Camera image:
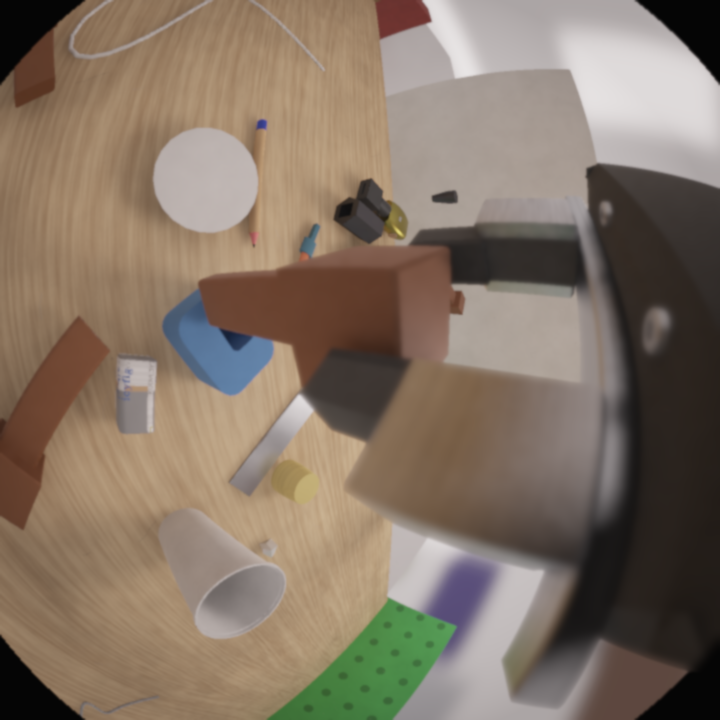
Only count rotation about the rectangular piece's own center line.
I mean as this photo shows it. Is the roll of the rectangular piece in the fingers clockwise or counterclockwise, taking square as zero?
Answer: clockwise
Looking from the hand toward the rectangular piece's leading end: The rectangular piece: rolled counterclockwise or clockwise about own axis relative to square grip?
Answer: clockwise
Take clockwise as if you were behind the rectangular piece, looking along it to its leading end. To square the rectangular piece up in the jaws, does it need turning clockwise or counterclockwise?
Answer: counterclockwise
